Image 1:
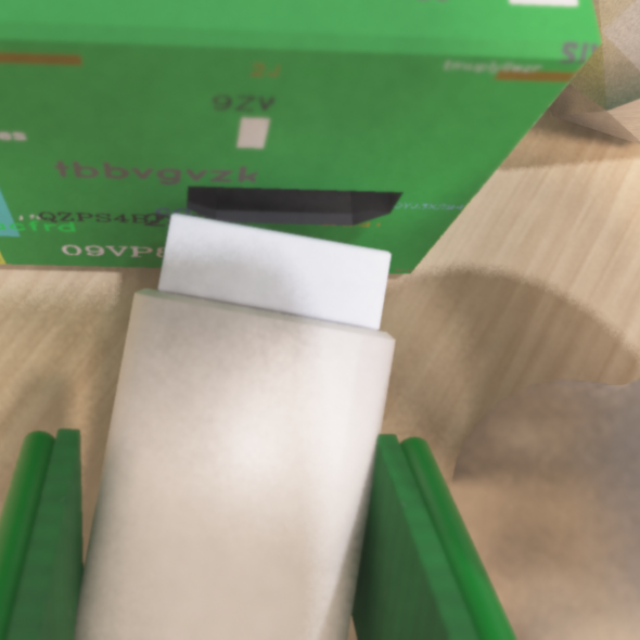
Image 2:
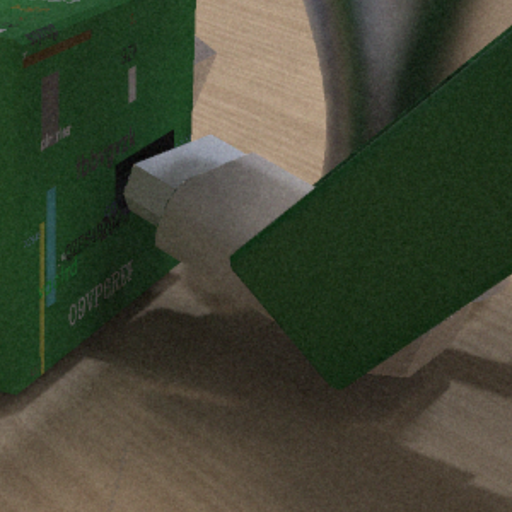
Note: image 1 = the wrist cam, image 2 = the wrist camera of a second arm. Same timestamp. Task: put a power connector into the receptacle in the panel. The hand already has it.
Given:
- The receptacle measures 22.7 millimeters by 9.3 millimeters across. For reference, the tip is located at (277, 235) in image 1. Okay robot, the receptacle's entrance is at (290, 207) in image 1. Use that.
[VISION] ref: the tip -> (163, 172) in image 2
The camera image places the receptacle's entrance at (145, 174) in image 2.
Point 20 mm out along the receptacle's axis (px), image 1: (296, 389)
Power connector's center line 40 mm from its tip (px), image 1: (210, 618)
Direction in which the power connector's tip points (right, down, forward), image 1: [0.18, -0.98, 0.08]
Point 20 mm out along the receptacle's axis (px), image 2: (264, 192)
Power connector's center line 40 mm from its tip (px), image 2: (382, 304)
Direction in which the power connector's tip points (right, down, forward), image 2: [-0.74, -0.50, 0.46]
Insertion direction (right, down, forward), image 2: [-0.87, -0.16, 0.47]
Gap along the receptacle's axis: 3.9 mm
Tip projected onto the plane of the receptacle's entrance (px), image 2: (141, 169)
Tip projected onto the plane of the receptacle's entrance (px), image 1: (276, 201)

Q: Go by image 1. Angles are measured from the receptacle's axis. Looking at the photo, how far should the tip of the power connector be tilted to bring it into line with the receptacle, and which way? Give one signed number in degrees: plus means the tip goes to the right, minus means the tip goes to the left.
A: -11°

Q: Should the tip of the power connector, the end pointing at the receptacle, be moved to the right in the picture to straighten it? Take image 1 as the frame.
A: No

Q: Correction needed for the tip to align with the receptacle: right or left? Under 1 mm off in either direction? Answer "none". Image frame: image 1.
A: Right

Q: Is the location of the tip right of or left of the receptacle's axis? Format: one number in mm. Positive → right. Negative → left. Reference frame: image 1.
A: -1.5

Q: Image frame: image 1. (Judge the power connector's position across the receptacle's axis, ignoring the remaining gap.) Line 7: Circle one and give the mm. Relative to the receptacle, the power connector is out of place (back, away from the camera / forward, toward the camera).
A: Forward, toward the camera, 1.6 mm

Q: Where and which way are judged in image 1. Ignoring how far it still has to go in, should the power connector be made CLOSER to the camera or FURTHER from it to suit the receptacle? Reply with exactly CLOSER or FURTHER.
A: FURTHER

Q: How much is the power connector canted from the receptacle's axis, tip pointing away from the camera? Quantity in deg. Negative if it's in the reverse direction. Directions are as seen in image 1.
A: -18

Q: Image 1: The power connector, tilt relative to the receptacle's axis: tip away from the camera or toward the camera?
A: Toward

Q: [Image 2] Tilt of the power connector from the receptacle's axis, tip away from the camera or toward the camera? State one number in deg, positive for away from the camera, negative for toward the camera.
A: 2

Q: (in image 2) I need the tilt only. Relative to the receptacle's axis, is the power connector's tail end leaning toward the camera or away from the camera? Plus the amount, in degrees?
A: Toward, 2°

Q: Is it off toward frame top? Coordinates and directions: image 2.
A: Yes

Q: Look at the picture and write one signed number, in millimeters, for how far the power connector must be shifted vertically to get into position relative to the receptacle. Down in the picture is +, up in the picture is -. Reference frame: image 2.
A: +0.7 mm

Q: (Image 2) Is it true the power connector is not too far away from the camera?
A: Yes

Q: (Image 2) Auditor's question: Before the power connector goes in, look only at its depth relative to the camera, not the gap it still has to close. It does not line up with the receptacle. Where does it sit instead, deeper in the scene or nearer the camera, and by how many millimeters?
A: Nearer the camera, 2.0 mm
